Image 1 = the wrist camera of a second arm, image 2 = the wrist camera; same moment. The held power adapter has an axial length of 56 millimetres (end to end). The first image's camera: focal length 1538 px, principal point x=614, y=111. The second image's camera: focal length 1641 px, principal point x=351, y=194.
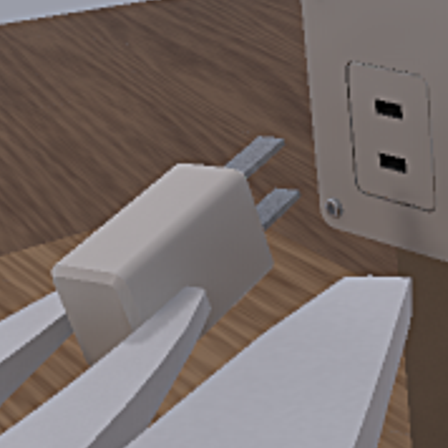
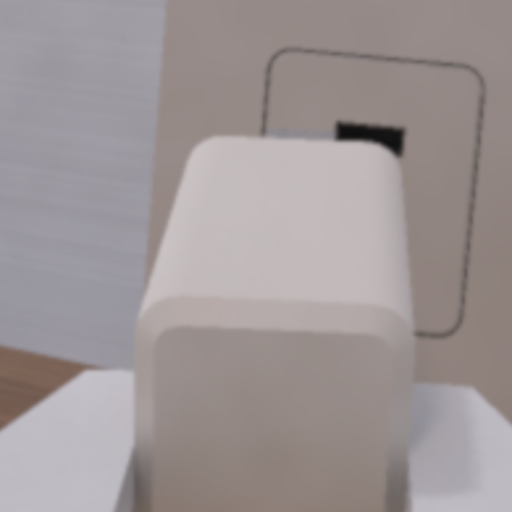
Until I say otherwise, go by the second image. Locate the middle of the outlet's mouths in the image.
x=364, y=193
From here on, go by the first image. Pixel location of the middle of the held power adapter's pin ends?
x=281, y=165
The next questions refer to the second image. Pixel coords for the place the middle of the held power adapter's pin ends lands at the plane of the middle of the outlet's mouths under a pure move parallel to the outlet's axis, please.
x=353, y=174
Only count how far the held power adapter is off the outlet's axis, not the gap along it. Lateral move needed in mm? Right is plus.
1.3 mm
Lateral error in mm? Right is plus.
-1.3 mm
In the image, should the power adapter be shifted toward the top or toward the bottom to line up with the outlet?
Toward the bottom
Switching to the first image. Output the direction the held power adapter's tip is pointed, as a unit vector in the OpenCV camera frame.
[0.41, -0.49, 0.76]
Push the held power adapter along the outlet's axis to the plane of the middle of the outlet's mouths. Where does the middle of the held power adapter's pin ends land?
x=385, y=126
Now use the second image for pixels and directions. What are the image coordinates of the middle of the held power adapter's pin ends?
x=298, y=198
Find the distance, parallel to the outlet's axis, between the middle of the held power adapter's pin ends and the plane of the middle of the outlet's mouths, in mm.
30.4 mm
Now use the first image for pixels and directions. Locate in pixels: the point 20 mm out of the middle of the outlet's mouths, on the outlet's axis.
x=324, y=162
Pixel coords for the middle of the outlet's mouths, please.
x=390, y=136
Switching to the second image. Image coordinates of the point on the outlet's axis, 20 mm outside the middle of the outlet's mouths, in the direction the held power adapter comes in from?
x=331, y=210
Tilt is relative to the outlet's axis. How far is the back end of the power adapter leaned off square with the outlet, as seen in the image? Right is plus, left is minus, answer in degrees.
10°
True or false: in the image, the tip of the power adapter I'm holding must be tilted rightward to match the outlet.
True
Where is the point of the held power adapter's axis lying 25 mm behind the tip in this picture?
x=288, y=295
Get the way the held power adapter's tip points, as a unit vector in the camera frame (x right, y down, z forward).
[0.00, -0.33, 0.95]
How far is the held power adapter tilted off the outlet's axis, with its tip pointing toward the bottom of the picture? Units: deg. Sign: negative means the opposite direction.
-14
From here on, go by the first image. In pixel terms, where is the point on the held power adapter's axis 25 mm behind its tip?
x=207, y=232
